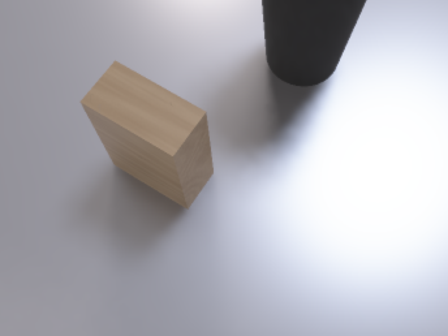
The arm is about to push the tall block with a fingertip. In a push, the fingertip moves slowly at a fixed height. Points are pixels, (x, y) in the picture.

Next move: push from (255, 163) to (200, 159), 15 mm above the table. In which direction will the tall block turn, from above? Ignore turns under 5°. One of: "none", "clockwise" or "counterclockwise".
none
